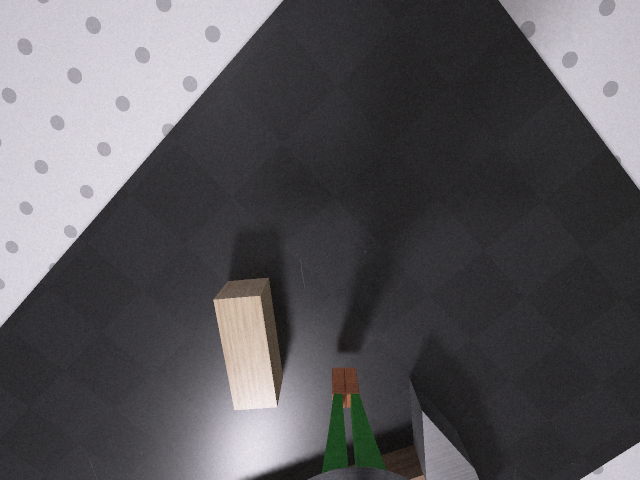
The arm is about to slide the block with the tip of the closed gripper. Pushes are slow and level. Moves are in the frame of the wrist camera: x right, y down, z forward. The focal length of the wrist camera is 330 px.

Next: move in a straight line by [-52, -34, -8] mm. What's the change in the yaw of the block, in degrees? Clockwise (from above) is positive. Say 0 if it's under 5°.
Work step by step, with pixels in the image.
The push goes from [343, 373] to [247, 315].
In the image, it goes mostly left.
The center of mass is at [251, 342].
The push's line passes above the center of mass.
Pushing left, above the center of mass, turns it counterclockwise.
Answer: -25

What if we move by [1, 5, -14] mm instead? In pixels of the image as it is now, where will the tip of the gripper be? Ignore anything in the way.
[347, 394]
